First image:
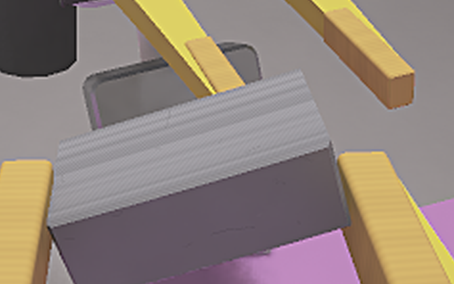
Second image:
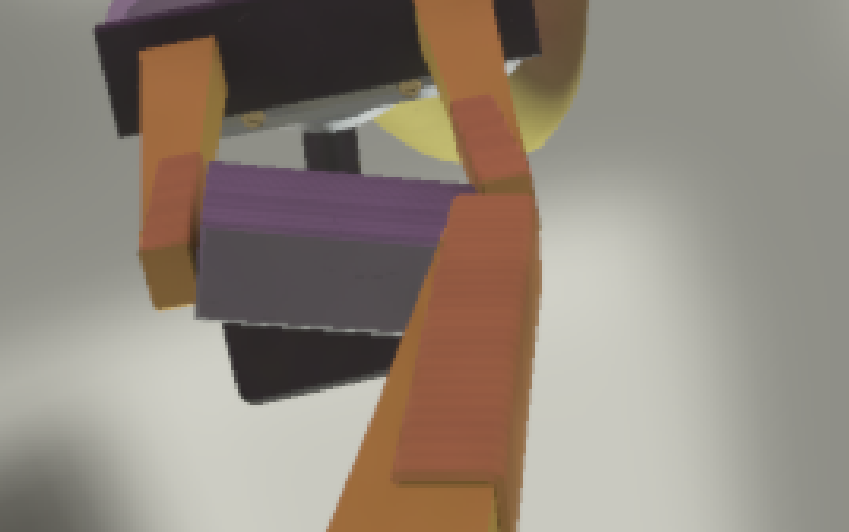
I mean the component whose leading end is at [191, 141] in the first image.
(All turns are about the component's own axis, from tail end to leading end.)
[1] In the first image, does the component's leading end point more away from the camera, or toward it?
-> Away

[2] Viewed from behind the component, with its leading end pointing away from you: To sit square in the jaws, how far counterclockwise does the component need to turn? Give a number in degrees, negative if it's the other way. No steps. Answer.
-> -17
